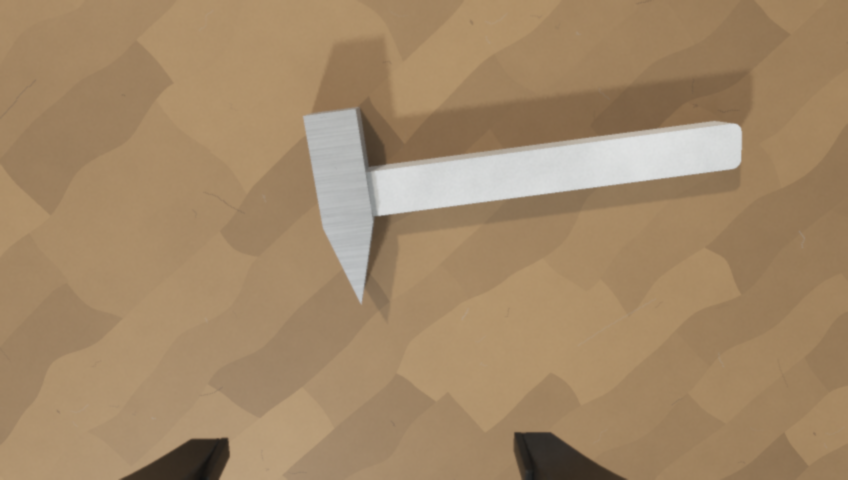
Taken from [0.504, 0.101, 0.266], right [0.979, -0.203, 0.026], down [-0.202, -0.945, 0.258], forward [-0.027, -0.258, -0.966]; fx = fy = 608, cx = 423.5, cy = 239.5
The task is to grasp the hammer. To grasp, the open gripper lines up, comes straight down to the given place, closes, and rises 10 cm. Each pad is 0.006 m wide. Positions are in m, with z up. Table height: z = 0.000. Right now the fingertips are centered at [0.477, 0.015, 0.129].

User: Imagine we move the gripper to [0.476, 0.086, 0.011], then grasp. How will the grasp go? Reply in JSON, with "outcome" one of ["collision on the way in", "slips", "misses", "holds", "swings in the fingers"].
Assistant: {"outcome": "holds"}

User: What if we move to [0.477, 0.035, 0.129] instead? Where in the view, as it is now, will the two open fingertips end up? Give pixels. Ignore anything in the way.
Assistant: [206, 376] and [500, 371]

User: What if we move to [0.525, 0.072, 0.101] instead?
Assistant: [373, 170] and [636, 168]

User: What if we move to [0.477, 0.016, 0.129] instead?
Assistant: [228, 442] and [512, 437]
